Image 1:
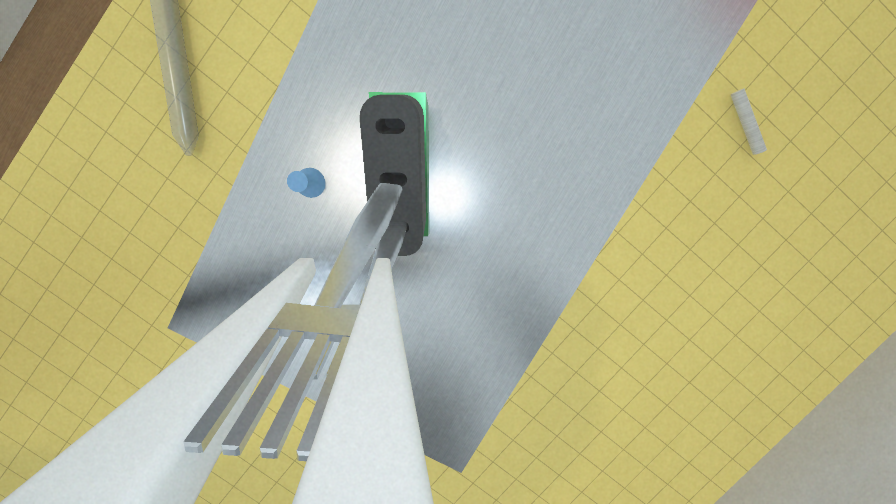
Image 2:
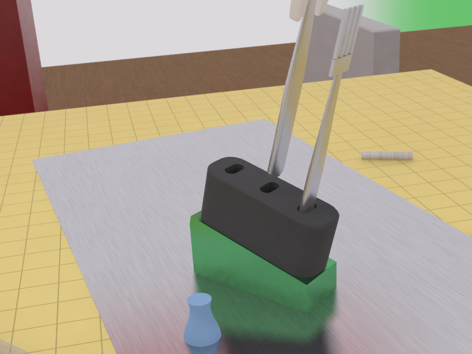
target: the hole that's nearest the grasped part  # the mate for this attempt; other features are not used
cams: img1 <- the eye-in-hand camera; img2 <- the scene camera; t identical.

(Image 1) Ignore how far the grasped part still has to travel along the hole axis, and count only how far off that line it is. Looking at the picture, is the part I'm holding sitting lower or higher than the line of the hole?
lower

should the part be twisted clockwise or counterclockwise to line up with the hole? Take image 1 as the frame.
counterclockwise

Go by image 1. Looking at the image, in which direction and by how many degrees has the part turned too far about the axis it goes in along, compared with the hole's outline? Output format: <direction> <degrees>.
clockwise 7.7

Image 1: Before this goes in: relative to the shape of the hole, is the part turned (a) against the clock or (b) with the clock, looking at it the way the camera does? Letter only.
b

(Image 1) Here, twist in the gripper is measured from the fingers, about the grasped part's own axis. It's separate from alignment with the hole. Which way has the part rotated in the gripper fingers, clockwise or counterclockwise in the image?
Clockwise

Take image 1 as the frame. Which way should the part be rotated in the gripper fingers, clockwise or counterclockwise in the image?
Counterclockwise

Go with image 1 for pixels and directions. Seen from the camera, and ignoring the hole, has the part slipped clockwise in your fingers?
Yes
